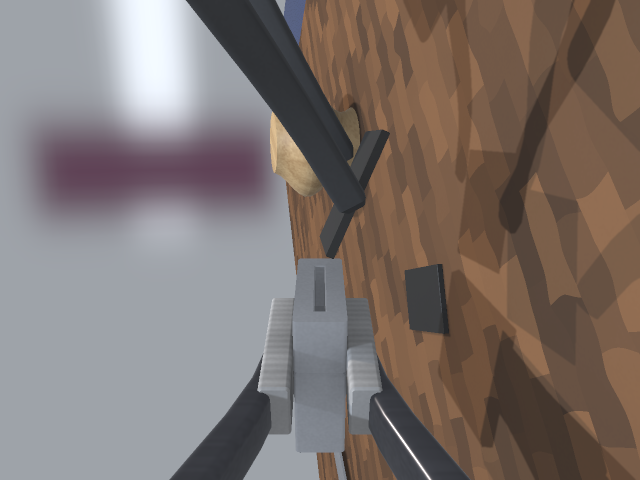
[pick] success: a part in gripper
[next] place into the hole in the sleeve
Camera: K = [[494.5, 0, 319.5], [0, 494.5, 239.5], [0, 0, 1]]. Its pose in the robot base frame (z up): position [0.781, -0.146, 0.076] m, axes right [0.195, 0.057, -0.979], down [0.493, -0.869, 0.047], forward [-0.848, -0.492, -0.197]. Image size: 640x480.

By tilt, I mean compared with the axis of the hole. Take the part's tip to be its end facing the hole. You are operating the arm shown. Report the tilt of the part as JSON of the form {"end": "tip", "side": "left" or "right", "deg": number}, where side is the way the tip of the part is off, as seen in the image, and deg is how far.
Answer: {"end": "tip", "side": "left", "deg": 23}
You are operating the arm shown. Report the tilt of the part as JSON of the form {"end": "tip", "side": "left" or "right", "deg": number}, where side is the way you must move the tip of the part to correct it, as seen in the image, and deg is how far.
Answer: {"end": "tip", "side": "right", "deg": 23}
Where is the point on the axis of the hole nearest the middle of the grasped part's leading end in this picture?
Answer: x=320, y=256
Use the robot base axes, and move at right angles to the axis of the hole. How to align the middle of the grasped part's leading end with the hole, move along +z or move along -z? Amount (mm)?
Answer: +z, 2.6 mm
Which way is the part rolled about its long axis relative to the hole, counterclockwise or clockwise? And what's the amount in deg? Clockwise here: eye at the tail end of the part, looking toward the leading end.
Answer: Counterclockwise, 1°
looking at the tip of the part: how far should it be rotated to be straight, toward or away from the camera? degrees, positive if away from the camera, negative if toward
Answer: +13°
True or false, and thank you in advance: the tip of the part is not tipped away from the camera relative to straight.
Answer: True
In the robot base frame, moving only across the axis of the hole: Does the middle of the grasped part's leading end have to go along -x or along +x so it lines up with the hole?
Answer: +x
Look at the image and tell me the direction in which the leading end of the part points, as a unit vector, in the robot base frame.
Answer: [0.24, -0.88, 0.40]
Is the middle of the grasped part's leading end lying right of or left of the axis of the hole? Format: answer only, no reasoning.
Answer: Right
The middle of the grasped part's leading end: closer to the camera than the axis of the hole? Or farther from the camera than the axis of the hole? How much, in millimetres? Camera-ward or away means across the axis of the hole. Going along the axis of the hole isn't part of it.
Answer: Farther, 5.7 mm
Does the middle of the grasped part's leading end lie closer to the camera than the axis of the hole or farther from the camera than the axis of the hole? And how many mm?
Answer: Farther, 5.7 mm
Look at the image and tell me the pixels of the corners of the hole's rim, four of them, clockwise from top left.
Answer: x=315, y=265, x=324, y=265, x=325, y=310, x=314, y=310
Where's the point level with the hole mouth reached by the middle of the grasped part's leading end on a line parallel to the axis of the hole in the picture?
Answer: x=325, y=276
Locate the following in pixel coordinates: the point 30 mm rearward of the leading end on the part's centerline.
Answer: x=373, y=139
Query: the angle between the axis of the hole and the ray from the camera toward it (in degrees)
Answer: 62°
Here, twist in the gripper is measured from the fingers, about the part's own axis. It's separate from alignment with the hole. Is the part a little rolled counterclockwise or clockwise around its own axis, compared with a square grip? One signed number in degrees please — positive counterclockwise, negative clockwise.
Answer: -6
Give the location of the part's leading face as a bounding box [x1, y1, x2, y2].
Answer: [319, 236, 333, 259]
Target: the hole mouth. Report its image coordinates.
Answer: x=320, y=286
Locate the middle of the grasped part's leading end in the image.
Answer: x=325, y=247
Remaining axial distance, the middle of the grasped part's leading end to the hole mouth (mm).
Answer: 8.4 mm
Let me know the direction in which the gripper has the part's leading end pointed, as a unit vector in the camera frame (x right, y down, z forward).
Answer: [-0.40, 0.90, 0.16]
